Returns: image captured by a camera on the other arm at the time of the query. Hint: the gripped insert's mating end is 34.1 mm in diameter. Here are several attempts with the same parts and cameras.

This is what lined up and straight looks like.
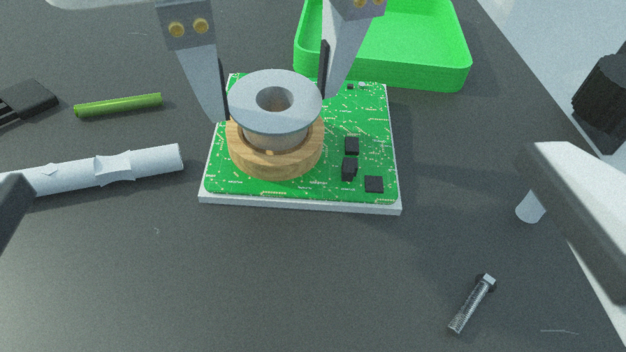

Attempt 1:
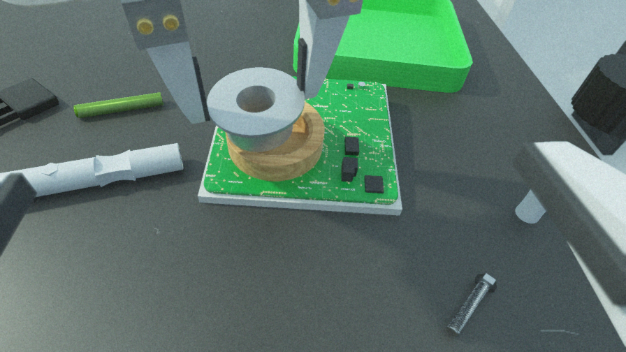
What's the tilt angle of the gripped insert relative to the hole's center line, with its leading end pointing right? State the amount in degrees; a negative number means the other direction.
3

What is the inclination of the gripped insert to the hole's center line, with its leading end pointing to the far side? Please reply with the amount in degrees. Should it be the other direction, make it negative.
1

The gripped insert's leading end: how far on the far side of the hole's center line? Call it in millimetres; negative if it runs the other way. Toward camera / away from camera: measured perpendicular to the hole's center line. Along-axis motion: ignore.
-2
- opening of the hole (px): [275, 126]
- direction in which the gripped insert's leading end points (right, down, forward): [0.00, 0.58, 0.81]

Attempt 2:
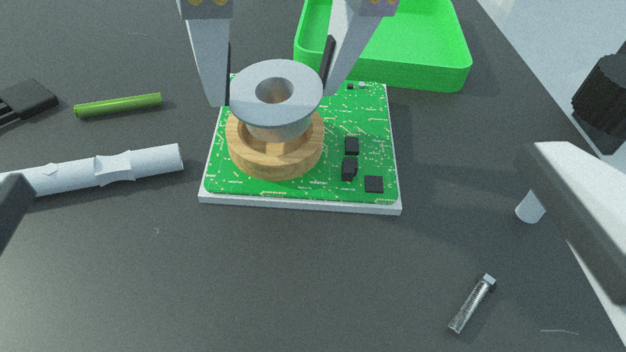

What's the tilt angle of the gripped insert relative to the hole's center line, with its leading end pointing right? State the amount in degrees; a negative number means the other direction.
6

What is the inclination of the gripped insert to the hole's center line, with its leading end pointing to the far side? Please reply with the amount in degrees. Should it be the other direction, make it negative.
1

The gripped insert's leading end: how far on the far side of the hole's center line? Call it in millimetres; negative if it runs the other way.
1
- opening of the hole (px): [275, 126]
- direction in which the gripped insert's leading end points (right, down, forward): [0.05, 0.57, 0.82]
